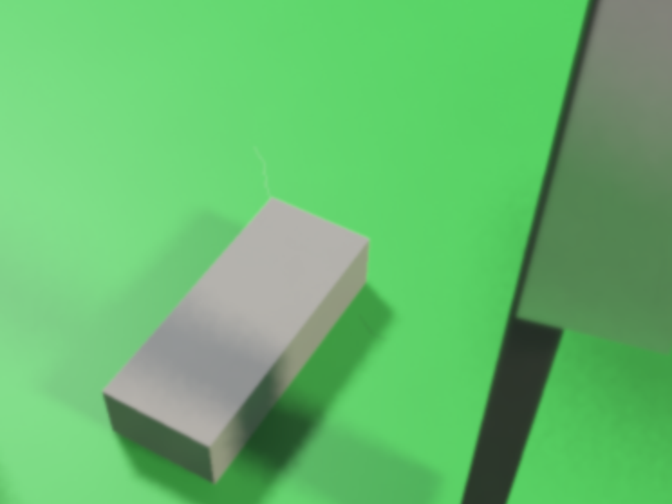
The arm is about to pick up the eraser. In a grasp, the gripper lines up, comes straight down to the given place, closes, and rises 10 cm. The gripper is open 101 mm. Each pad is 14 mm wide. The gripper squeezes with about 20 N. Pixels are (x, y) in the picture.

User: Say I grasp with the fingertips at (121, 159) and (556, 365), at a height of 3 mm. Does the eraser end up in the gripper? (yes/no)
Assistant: yes
